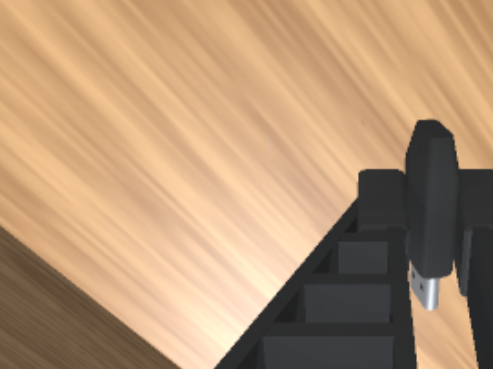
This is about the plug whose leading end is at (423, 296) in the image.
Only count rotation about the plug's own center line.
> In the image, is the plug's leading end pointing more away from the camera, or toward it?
away

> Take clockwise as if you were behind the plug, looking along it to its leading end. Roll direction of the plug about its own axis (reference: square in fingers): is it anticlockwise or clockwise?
anticlockwise
